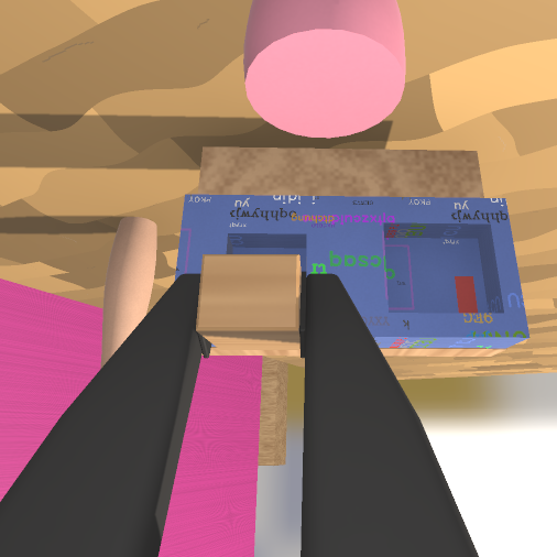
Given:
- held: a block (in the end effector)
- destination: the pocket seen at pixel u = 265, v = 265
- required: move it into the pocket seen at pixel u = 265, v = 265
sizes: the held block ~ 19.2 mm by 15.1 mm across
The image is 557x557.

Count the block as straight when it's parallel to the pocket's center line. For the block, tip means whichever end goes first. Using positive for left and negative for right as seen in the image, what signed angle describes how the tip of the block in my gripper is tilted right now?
-2°
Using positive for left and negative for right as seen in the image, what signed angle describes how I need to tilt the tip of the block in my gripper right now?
2°
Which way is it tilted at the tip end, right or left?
right
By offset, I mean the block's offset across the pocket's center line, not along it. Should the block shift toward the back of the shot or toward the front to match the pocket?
Toward the back
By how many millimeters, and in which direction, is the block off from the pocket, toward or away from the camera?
26.1 mm toward the camera
